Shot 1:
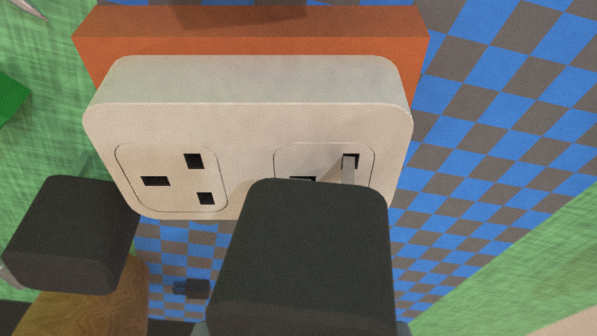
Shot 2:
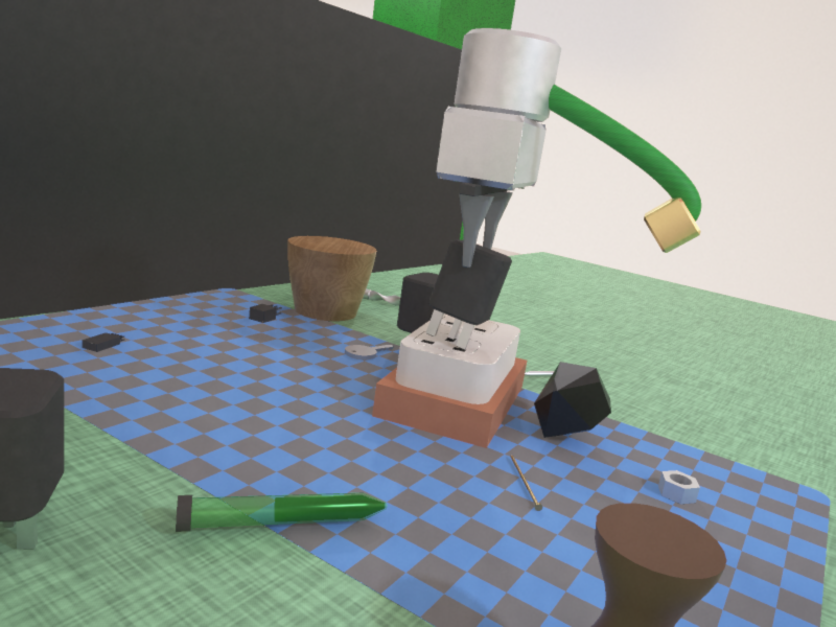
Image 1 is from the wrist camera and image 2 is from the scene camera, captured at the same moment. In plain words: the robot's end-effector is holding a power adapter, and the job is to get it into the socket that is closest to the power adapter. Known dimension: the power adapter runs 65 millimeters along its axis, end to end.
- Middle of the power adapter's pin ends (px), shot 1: (320, 183)
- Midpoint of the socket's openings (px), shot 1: (322, 181)
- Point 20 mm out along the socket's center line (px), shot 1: (324, 225)
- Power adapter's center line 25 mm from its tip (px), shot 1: (313, 233)
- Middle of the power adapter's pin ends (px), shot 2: (449, 339)
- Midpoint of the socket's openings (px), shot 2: (447, 342)
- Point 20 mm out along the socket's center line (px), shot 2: (452, 313)
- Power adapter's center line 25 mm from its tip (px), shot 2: (462, 305)
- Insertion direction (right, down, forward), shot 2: [-0.14, 0.96, 0.26]
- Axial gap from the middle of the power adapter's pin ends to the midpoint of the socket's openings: 2 mm
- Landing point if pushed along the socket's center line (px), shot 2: (448, 342)
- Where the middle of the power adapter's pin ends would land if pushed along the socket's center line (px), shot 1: (320, 180)

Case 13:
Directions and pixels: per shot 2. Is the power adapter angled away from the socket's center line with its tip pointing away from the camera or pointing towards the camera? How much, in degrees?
5° towards

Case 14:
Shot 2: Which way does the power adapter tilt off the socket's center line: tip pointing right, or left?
Left

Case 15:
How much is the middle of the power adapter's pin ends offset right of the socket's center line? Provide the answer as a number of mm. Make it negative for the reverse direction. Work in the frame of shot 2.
1

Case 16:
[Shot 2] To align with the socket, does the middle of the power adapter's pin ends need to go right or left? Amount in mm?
1 mm left

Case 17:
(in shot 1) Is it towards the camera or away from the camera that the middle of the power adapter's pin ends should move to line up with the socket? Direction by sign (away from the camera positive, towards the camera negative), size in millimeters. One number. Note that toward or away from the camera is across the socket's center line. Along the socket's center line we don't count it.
1
